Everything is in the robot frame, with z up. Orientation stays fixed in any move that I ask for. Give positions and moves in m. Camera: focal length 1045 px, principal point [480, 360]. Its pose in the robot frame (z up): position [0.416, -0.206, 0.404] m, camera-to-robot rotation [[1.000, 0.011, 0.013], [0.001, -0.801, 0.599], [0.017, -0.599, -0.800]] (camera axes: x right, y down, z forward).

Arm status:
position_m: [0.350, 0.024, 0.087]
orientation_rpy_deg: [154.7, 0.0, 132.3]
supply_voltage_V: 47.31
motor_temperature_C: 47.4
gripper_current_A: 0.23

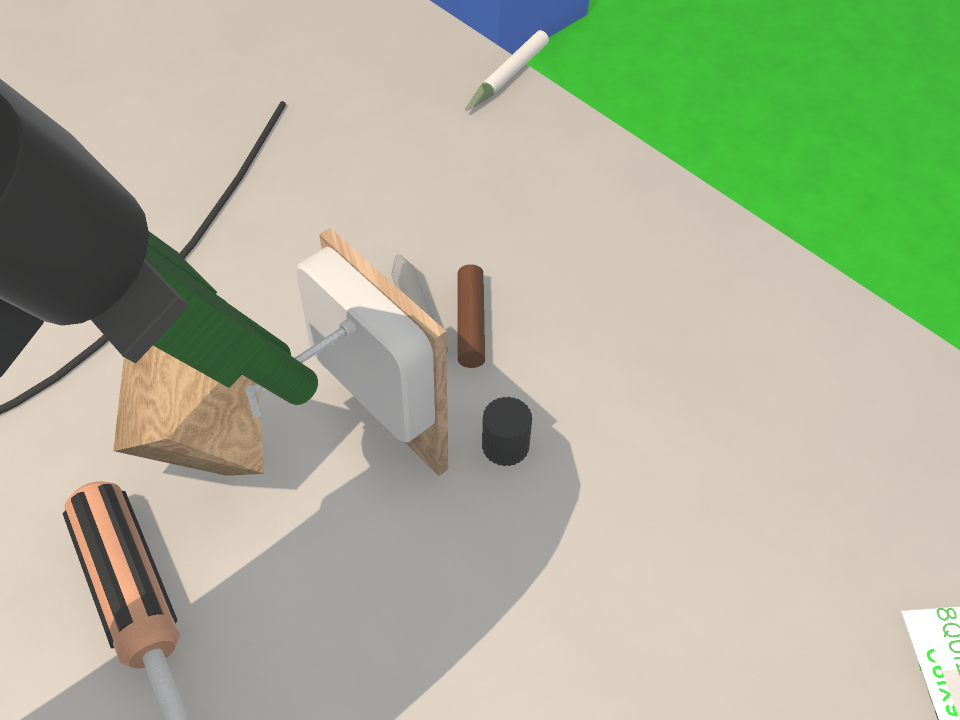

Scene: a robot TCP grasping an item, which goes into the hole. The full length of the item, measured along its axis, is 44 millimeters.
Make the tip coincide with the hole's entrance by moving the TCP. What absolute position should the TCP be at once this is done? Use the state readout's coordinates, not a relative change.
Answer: [0.350, 0.024, 0.087]
